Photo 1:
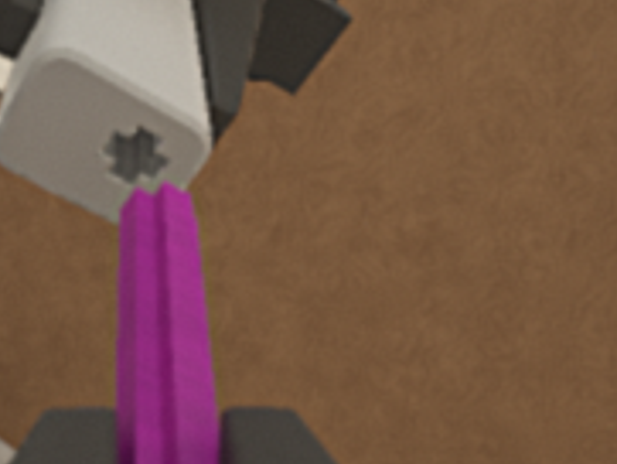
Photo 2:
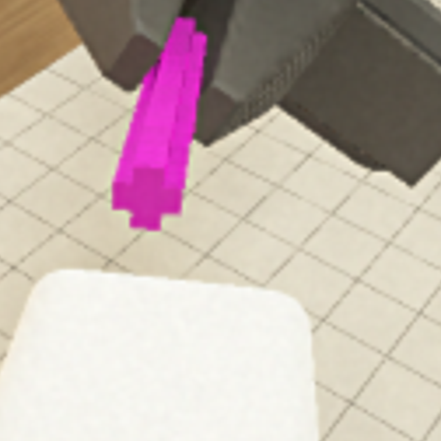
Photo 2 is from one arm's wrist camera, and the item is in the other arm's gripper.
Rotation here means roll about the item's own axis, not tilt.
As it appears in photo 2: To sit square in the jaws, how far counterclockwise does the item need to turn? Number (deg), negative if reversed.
-31
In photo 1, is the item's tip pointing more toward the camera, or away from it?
Away
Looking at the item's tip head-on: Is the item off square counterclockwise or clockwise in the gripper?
Counterclockwise
